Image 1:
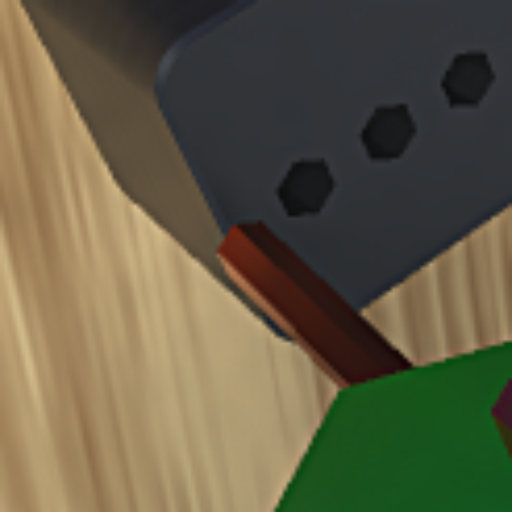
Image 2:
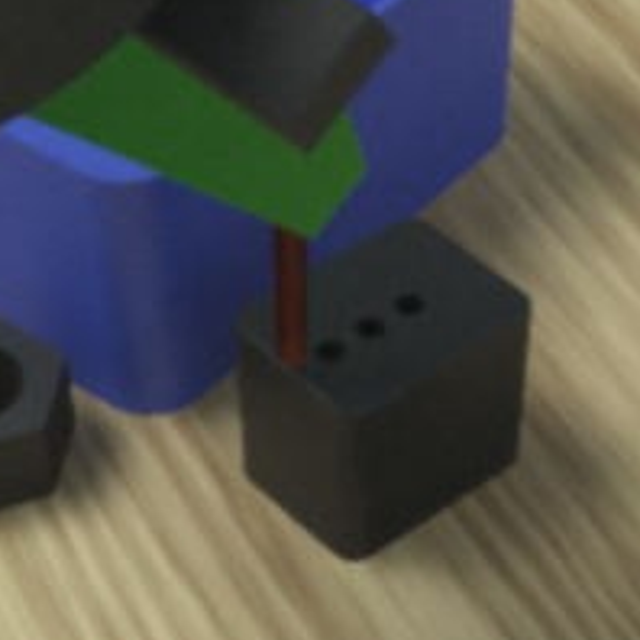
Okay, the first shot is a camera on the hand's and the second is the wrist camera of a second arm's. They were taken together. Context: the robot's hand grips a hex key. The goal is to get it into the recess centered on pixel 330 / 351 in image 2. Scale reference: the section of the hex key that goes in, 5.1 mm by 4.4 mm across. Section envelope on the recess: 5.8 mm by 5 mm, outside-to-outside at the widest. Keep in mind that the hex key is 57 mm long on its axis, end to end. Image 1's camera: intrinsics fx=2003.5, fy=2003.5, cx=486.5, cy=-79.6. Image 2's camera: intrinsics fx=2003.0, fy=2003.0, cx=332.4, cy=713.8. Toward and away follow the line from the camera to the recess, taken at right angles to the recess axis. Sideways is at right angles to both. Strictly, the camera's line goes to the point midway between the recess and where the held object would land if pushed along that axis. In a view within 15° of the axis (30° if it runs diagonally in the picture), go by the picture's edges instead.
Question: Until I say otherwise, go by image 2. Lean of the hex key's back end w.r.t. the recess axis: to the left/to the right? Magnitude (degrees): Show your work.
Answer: Leading end at (291, 356)
20 mm back along its center line: (290, 263)
If it were straight, that would be at (288, 259)
The difference has a component of 1.4 px to the right
At about 6.46 px/mm, that's 1.4 / 6.46 = 0.2 mm
Its back end leans asin(0.2 / 20) = 1° that way, so its leading end points to the left
So: Right, 1°
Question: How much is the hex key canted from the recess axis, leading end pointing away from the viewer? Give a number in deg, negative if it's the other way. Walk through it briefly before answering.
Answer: If it were straight, the hex key would be seen about 48° from end-on
It's seen about 45° from end-on
Its back end leans 48 - 45 = 3° toward the viewer, so its leading end points away from the viewer
So: +3
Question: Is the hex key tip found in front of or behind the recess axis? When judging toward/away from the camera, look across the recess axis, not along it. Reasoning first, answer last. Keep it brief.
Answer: Image 2: leading end at (291, 356), recess at (330, 351)
Image 1: leading end at (243, 245), recess at (306, 187)
Let g be the gap along the axis, d the offset away from image 2's camera, and s the offset to the right in image 2
s ≈ -6.4 mm
In image 2 it looks -0.8 mm out along the axis: 0.74 g + 0.67 d + 0.01 s = -0.8
In image 1 it looks -1.2 mm out along the axis: 0.57 g - 0.39 d + 0.72 s = -1.2
Solving: g = 3.0 mm, d = -4.4 mm
So: In front
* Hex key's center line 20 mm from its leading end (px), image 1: (356, 357)
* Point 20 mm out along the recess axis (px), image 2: (329, 255)
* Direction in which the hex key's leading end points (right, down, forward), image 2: [0.00, 0.57, 0.82]
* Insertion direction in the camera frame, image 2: [0.01, 0.61, 0.79]
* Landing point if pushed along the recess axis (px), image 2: (292, 370)
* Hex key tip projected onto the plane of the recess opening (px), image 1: (227, 232)
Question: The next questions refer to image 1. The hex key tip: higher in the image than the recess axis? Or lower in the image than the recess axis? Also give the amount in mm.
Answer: Lower, 7.0 mm
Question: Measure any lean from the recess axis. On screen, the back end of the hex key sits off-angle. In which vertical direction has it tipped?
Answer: Down
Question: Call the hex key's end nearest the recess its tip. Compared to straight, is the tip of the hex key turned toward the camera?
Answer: Yes
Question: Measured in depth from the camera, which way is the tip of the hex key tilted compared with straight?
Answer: Toward the camera
